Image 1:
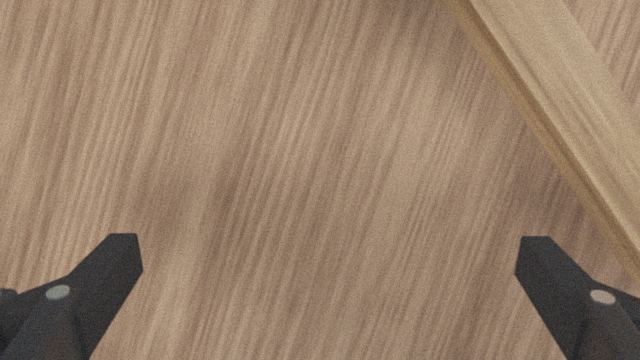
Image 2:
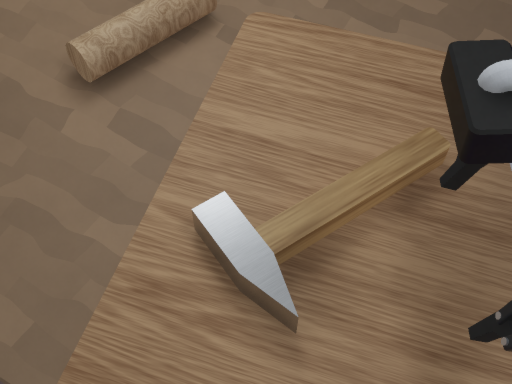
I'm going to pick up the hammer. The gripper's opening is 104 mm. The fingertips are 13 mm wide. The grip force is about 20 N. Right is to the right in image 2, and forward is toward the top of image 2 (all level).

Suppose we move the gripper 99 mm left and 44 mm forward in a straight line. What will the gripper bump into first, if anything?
Nothing
